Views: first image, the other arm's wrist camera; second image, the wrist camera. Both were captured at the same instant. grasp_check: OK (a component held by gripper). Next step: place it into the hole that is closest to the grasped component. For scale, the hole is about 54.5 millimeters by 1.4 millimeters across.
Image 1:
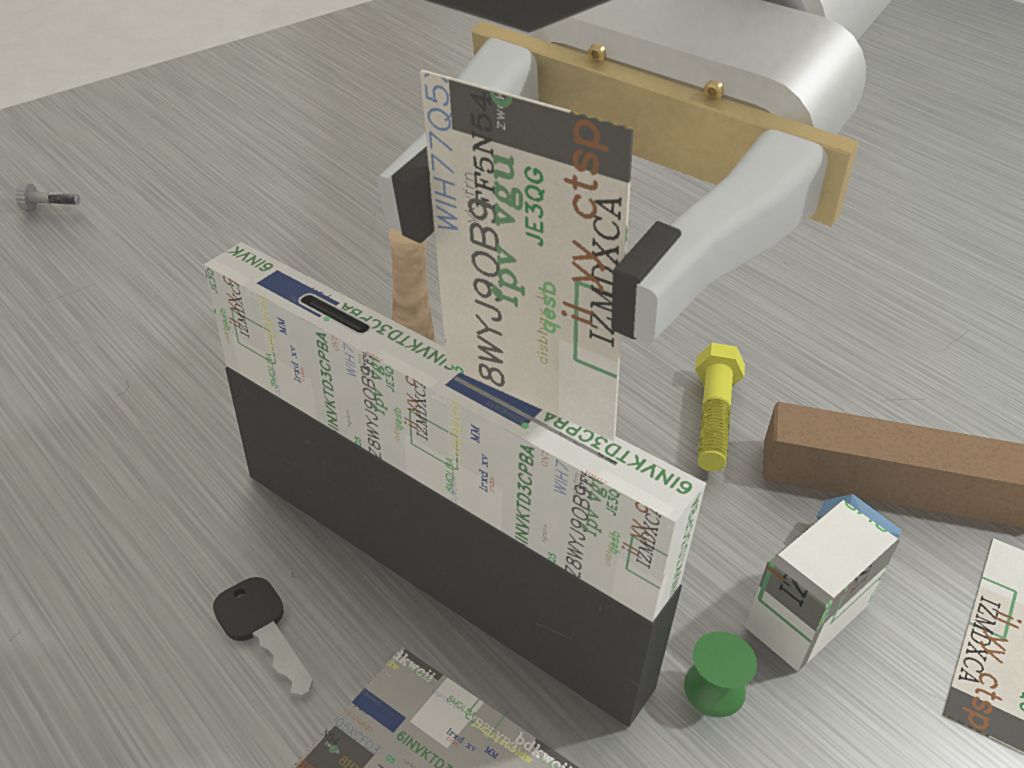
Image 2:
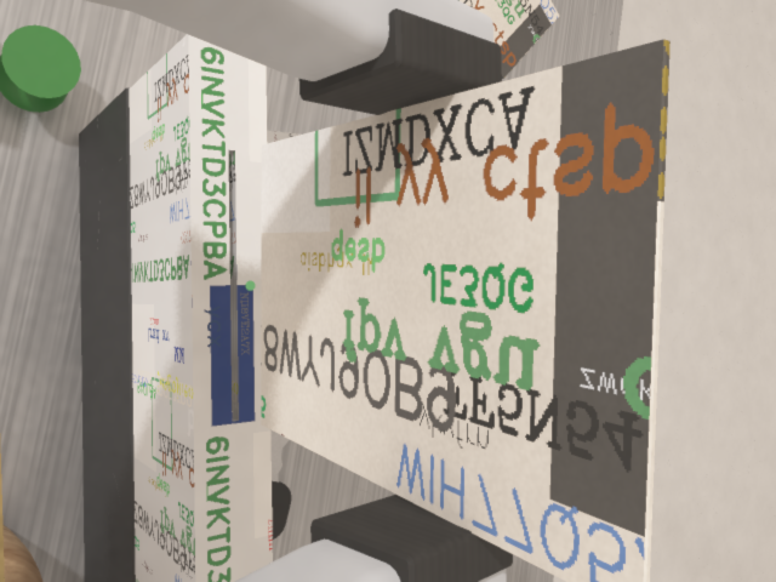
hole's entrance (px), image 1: (532, 419)
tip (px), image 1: (527, 401)
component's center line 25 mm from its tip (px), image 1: (525, 327)
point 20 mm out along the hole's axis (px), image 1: (536, 365)
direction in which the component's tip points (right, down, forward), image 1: [0.03, 0.76, 0.65]
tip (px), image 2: (263, 286)
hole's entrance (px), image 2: (233, 285)
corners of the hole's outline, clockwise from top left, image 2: (228, 154), (235, 155), (238, 416), (231, 417)
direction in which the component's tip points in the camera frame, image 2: [-0.57, -0.06, 0.82]
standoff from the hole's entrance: 8.4 mm
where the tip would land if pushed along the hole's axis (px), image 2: (245, 287)
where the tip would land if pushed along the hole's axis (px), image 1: (526, 423)
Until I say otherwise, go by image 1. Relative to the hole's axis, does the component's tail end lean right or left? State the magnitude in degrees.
3 deg left
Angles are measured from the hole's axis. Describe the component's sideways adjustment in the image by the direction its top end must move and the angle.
Right, 3°
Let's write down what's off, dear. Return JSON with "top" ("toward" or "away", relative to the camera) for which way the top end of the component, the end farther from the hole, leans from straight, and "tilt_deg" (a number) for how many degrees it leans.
{"top": "away", "tilt_deg": 2}
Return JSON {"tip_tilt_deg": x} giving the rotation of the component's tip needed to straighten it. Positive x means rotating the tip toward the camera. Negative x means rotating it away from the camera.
{"tip_tilt_deg": -2}
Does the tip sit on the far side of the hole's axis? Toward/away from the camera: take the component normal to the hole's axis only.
no
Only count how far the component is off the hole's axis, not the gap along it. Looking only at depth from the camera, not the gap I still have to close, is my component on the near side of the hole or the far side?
It's on the near side.
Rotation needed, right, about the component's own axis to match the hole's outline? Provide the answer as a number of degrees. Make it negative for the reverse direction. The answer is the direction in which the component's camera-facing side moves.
-1
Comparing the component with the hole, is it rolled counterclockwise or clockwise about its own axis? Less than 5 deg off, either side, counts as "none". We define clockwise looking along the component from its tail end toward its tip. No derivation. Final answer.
none
